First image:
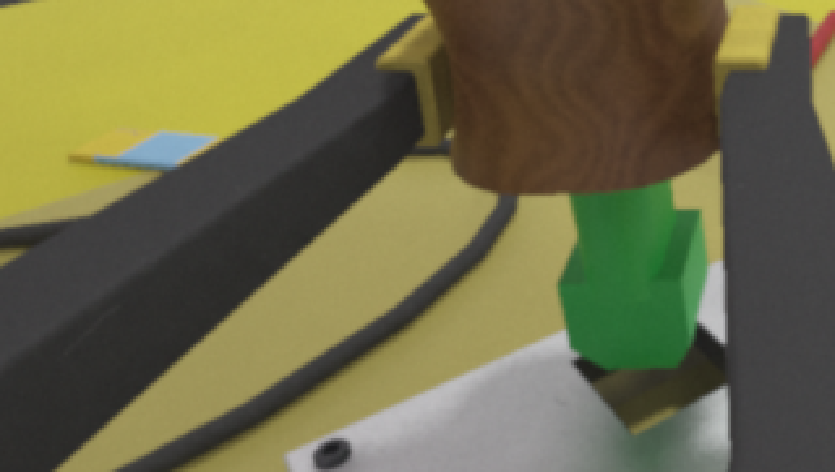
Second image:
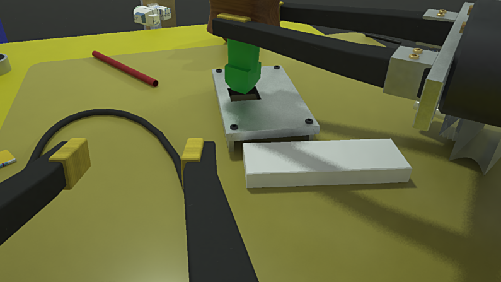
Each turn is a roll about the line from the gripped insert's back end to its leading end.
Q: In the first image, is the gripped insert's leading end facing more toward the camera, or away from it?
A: away
